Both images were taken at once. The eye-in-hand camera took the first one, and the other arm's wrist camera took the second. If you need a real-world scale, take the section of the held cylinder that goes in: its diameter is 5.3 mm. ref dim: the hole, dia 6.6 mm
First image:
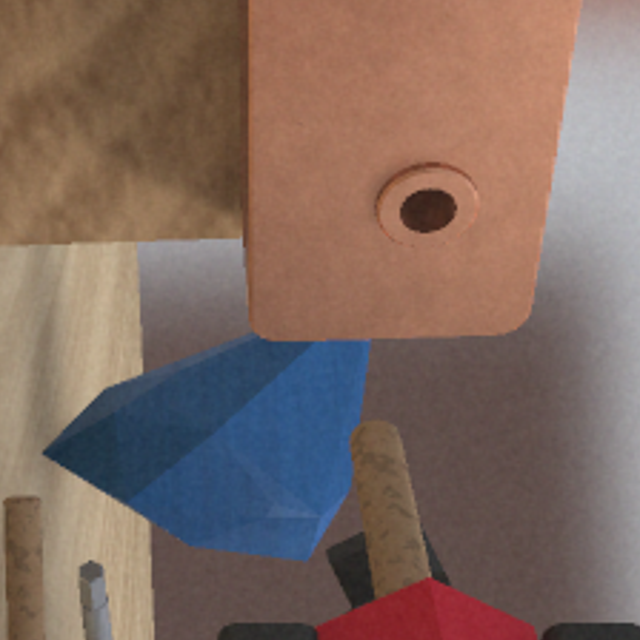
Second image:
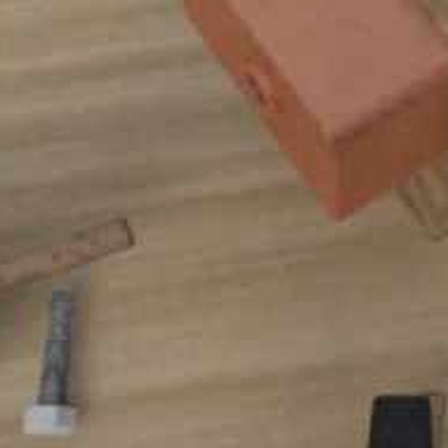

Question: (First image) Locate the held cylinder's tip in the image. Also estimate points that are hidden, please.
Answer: (374, 439)

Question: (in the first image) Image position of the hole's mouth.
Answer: (428, 210)

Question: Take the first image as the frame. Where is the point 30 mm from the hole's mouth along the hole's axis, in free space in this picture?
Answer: (470, 394)

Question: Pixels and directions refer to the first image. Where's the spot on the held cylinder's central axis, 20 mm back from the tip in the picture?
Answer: (398, 560)

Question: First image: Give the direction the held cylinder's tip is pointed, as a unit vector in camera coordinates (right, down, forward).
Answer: [0.02, -0.46, 0.89]

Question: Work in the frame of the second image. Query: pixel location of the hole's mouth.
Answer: (256, 89)

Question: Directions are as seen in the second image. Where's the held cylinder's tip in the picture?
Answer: (129, 231)

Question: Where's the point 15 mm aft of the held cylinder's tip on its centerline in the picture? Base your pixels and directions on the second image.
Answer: (42, 262)

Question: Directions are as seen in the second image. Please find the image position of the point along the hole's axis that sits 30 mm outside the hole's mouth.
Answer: (97, 181)

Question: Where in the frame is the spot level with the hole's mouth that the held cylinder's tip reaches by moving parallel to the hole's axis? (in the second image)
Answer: (280, 141)

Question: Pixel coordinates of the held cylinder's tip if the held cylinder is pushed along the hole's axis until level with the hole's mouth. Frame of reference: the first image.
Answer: (345, 254)

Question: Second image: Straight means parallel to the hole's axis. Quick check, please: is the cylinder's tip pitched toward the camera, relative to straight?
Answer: Yes

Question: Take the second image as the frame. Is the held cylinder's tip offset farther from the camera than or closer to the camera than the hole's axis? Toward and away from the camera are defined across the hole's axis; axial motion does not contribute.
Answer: farther

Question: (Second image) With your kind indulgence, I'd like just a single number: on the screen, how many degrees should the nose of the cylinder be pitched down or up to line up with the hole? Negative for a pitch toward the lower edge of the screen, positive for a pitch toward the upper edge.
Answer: +11.3°

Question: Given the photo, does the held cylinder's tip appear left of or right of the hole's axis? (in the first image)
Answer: left

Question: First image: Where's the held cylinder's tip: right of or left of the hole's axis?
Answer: left
